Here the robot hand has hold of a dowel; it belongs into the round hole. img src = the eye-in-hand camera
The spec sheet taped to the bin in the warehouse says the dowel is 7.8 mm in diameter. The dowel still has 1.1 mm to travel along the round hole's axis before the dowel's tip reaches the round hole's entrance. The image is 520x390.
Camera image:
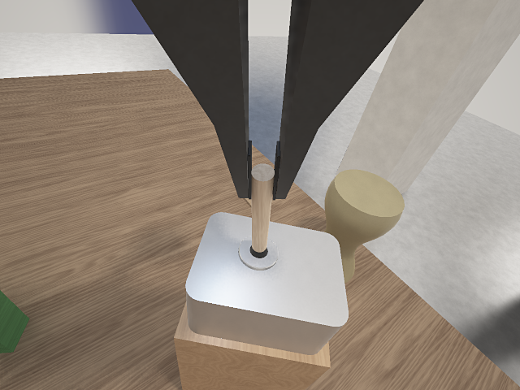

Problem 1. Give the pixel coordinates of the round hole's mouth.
[258, 250]
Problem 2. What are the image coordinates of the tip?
[259, 245]
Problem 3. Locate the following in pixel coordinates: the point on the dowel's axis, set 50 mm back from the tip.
[262, 187]
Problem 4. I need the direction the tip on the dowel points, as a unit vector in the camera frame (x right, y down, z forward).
[-0.02, 0.58, 0.82]
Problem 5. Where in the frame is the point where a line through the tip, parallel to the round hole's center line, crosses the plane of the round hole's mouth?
[259, 246]
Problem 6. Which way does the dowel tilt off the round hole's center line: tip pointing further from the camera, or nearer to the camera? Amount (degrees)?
further, 14°
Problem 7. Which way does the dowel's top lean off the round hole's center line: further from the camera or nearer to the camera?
nearer
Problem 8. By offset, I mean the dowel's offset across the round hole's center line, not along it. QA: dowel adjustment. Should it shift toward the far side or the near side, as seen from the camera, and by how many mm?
Near side, 2.4 mm
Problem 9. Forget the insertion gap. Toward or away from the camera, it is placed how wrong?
Too far away from the camera
